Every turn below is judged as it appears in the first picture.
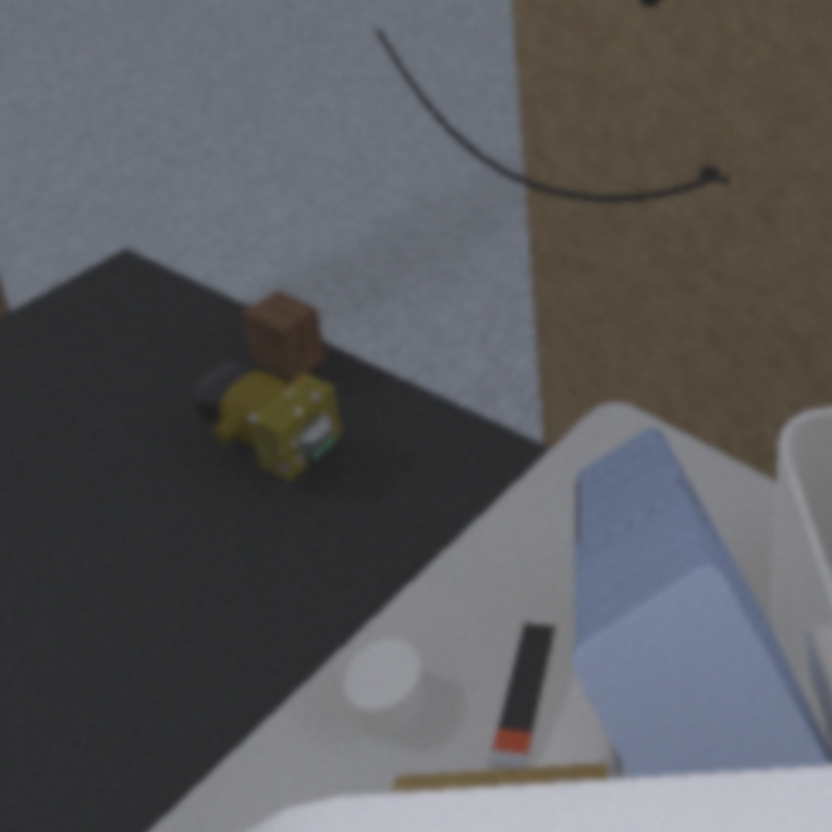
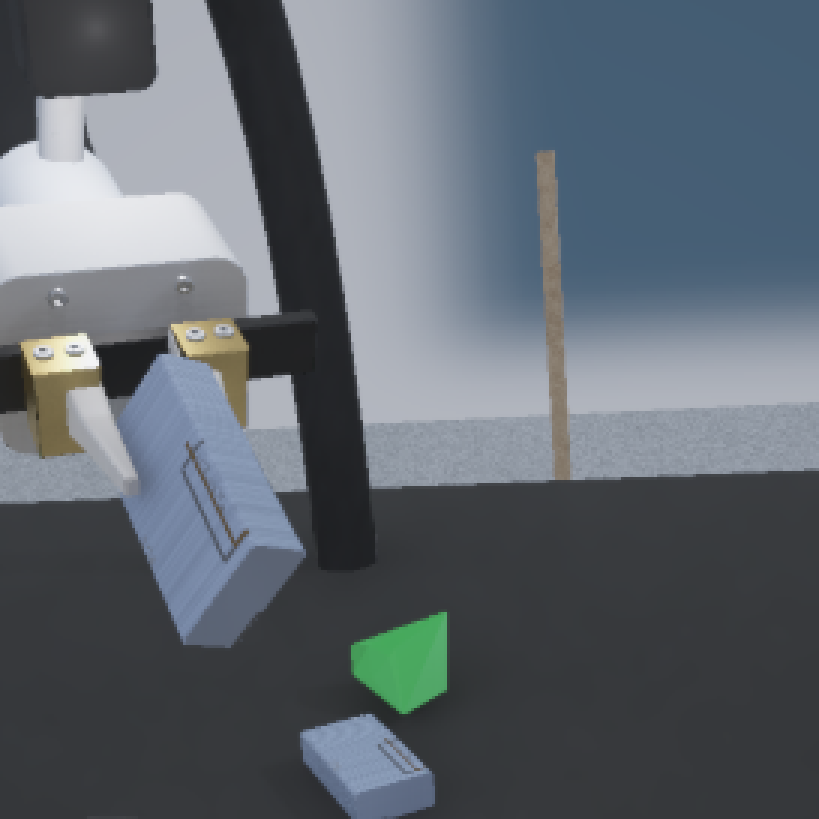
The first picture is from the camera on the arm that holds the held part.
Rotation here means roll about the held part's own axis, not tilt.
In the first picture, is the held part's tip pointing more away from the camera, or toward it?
away

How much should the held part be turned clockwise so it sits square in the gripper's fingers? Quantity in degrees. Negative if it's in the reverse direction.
27.3

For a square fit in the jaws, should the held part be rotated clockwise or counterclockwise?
clockwise
